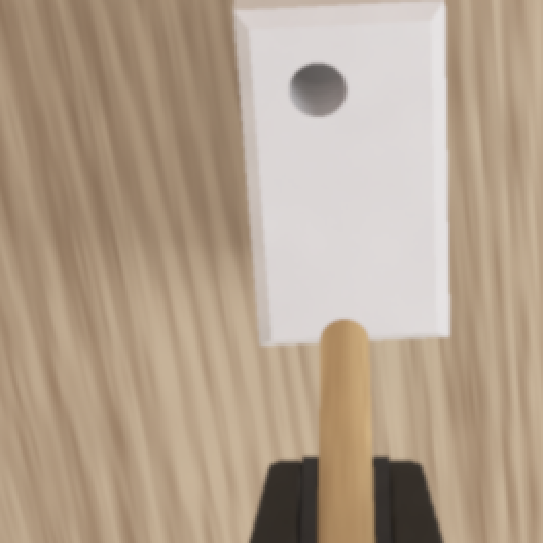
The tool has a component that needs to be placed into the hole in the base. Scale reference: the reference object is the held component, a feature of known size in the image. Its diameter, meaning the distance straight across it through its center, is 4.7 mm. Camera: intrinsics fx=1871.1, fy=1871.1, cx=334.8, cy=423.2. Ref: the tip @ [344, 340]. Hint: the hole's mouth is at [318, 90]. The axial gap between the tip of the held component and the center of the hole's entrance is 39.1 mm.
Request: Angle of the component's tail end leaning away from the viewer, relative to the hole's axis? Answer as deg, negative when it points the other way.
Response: 0

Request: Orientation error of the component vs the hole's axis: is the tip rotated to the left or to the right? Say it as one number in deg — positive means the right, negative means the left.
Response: 1

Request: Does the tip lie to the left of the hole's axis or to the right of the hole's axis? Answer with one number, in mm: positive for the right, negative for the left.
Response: 1.9

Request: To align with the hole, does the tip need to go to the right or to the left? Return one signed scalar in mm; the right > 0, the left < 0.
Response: -1.9

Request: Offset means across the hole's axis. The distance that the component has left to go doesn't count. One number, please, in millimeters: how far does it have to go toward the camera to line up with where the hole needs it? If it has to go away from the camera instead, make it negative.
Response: +9.3 mm

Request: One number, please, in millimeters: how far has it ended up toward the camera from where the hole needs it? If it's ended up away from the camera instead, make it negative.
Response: -9.3 mm
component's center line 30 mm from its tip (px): [346, 523]
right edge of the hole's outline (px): [347, 89]
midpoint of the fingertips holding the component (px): [345, 481]
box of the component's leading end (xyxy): [320, 318, 368, 360]
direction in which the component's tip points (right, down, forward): [0.00, -0.55, 0.84]
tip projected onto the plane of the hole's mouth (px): [337, 165]
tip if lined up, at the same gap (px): [321, 255]
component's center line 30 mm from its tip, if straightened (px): [352, 523]
